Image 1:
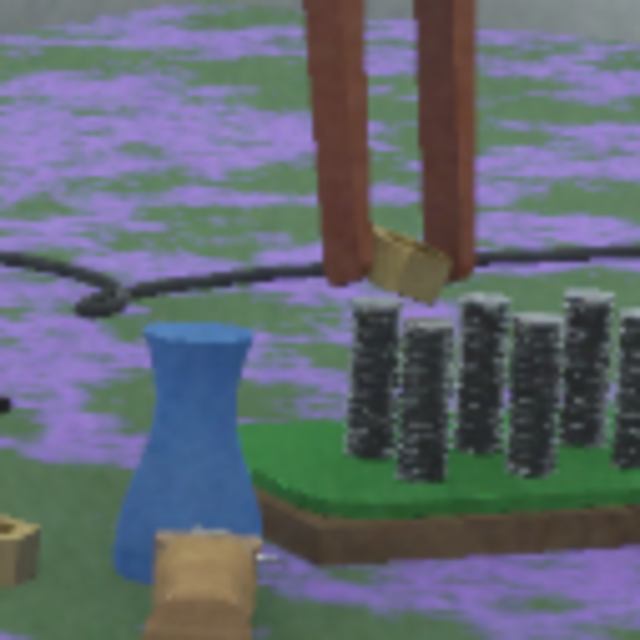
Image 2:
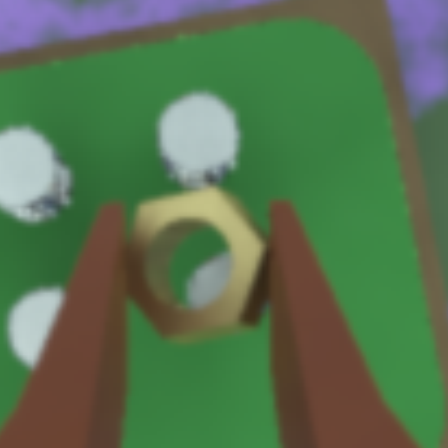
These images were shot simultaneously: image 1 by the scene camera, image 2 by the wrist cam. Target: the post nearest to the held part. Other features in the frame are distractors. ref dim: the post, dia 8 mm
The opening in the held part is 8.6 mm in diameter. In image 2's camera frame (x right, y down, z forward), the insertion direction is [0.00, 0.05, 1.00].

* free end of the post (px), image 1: (377, 301)
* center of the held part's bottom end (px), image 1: (394, 287)
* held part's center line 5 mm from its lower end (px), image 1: (407, 255)
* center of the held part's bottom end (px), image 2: (211, 271)
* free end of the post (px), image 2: (229, 294)
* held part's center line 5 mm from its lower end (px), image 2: (194, 265)
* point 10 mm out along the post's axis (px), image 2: (230, 292)
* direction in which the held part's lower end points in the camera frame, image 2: [0.32, 0.13, 0.94]
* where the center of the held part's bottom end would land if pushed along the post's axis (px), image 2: (211, 272)
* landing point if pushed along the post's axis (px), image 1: (393, 304)
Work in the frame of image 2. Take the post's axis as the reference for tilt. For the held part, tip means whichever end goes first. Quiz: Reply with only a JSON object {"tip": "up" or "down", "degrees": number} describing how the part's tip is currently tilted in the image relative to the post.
{"tip": "down", "degrees": 5}
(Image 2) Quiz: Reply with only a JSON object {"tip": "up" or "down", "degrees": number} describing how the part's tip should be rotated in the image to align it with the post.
{"tip": "up", "degrees": 5}
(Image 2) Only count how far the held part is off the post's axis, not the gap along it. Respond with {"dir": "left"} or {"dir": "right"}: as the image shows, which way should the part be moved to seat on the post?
{"dir": "right"}
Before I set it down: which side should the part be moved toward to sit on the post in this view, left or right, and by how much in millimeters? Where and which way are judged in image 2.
Right, 1.7 millimeters
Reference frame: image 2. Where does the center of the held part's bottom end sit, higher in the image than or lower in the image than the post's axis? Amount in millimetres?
2.2 mm higher
